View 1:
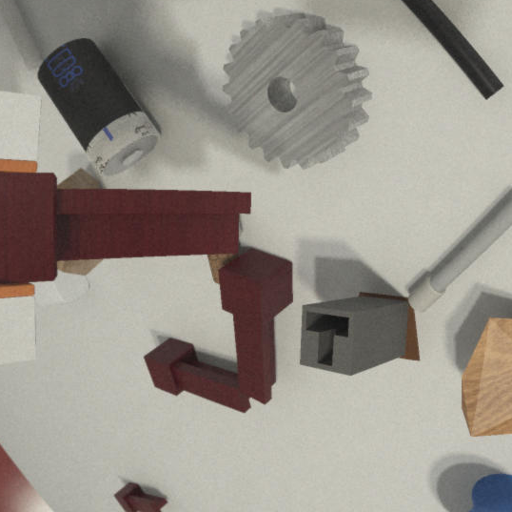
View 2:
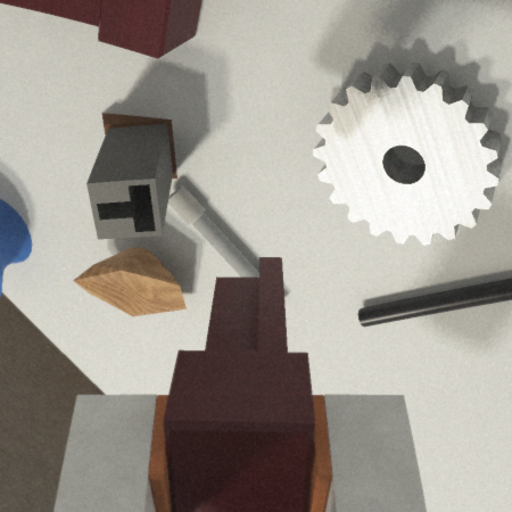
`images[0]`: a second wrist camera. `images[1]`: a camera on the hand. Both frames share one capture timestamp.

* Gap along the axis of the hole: 42.8 mm
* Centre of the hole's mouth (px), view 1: (326, 339)

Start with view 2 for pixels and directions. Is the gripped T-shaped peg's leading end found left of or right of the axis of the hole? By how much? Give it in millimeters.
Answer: Right, 36.2 mm

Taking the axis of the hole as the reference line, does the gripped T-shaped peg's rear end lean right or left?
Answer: Left

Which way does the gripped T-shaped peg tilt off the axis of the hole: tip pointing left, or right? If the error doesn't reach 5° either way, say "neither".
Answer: neither
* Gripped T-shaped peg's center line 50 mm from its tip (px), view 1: (46, 225)
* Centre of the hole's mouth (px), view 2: (125, 210)
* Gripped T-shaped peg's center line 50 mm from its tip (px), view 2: (242, 401)
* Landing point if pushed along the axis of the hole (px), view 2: (247, 198)

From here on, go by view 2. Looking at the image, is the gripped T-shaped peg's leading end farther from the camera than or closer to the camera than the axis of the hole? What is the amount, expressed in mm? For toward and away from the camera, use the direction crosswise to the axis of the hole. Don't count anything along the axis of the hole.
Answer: Closer, 9.2 mm

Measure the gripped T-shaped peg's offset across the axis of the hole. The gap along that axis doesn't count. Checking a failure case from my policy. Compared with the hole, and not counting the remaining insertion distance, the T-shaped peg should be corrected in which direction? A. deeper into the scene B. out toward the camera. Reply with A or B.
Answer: A
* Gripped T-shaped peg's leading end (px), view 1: (233, 222)
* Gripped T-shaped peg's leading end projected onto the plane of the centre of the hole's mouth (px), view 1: (325, 225)
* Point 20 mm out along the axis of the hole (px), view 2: (115, 247)

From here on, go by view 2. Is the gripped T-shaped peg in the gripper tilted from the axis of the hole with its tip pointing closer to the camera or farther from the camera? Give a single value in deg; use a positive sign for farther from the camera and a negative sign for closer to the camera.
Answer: 13

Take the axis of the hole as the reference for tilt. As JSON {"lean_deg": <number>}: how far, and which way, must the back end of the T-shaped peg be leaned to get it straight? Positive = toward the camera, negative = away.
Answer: {"lean_deg": -13}
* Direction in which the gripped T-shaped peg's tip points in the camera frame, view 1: [0.84, -0.06, 0.54]
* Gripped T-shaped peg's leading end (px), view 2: (248, 286)

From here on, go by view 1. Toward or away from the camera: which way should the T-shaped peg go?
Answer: Away from the camera

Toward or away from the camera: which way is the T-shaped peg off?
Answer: Toward the camera

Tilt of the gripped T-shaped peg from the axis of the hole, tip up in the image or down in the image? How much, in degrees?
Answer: Down, 1°

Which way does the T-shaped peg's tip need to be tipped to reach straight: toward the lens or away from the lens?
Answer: Away from the lens, by 14°.

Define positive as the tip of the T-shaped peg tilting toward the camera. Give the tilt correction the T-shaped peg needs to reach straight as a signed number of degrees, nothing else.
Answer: -14
